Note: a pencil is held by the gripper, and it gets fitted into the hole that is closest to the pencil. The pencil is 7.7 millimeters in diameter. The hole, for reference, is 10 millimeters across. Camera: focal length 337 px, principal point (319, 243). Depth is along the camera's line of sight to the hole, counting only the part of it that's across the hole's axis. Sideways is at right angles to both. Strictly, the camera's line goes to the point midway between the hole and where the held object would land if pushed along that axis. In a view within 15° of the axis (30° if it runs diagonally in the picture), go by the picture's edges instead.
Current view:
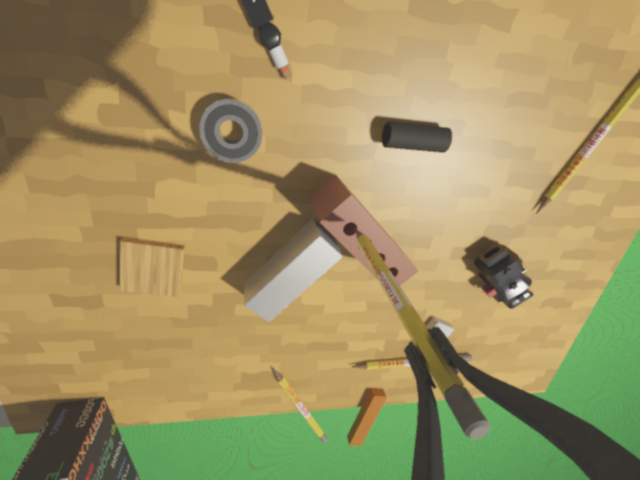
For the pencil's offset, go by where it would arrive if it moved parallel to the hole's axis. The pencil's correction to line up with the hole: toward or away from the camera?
Away

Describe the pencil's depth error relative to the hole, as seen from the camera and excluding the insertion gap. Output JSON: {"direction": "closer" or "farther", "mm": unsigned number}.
{"direction": "closer", "mm": 3.1}

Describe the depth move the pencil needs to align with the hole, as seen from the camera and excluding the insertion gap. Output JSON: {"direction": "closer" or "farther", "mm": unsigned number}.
{"direction": "farther", "mm": 3.1}

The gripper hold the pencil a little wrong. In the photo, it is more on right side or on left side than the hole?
Right side
